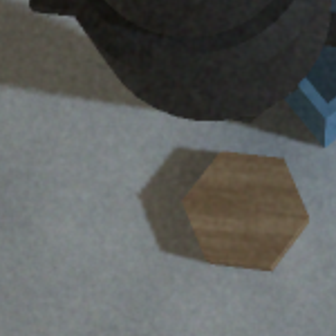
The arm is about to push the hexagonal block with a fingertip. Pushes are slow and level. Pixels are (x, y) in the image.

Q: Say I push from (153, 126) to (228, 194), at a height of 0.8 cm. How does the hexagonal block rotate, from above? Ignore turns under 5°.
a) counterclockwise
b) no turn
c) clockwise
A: b
